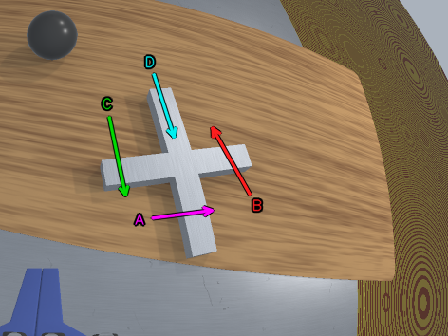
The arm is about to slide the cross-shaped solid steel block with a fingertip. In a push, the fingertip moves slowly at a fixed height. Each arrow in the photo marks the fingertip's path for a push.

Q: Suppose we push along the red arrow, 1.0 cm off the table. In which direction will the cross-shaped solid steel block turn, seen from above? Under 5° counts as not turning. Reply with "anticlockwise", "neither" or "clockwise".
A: anticlockwise
